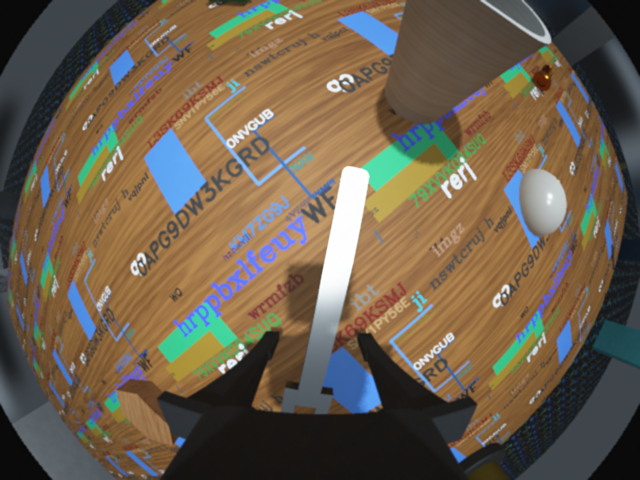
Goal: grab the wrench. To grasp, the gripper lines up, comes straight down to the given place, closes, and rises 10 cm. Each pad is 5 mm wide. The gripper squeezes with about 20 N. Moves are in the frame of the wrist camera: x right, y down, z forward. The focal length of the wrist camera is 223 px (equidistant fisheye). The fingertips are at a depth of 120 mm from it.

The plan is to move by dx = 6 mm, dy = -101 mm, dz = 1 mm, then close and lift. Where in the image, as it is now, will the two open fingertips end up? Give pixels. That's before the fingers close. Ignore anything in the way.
(289, 160) and (368, 162)

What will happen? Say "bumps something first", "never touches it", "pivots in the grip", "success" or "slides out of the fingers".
never touches it
